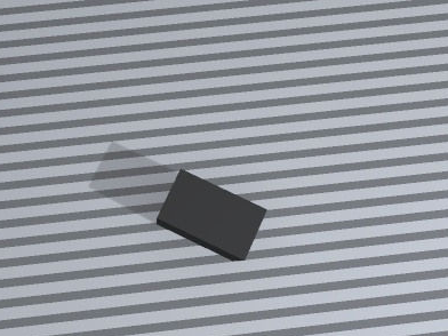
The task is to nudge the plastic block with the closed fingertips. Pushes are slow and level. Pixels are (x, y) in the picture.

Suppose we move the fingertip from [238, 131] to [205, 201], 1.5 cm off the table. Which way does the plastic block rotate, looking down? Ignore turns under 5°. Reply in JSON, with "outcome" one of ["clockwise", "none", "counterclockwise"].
{"outcome": "counterclockwise"}
